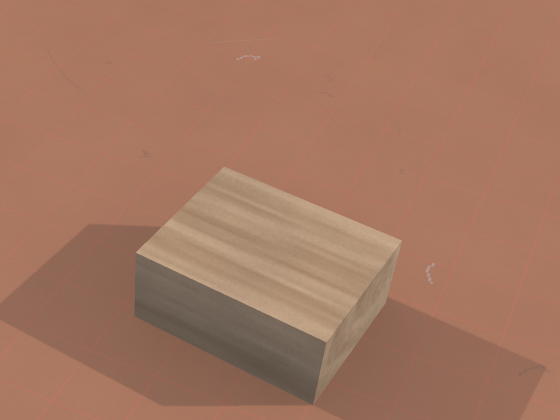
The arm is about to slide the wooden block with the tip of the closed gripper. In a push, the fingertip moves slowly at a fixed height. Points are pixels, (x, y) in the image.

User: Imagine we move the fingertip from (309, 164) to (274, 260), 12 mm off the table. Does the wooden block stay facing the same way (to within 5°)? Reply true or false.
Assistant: true
